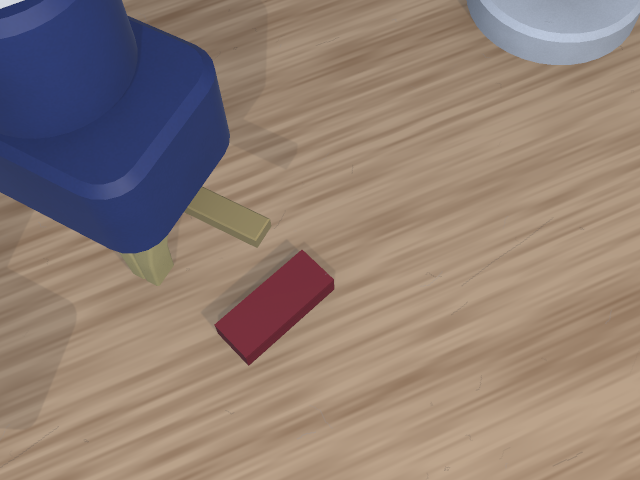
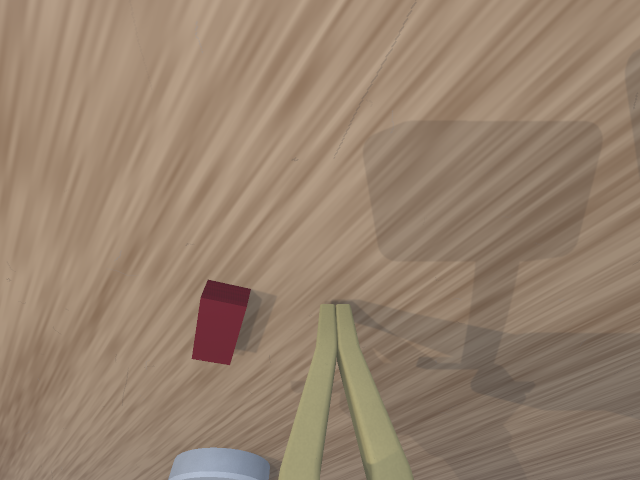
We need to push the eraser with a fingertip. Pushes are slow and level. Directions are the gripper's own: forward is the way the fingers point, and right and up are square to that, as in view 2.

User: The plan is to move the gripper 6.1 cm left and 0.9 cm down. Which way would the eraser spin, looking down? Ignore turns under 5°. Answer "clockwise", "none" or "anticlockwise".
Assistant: anticlockwise

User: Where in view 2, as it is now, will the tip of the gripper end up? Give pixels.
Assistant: (212, 324)

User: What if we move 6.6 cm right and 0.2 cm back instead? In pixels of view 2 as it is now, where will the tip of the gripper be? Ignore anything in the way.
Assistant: (471, 316)
